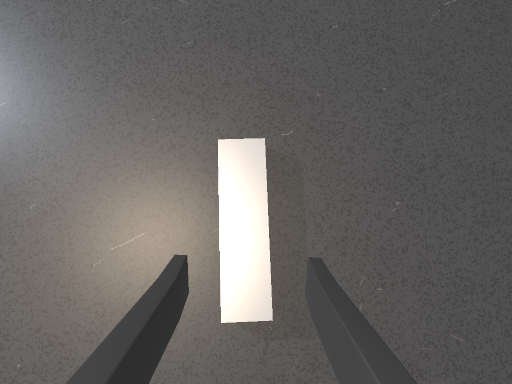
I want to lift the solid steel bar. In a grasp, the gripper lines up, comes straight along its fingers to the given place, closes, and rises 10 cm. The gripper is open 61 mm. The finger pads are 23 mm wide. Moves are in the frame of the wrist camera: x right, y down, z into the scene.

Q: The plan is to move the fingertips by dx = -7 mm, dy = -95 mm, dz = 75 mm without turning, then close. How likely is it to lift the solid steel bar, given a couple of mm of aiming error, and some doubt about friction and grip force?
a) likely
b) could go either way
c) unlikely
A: c
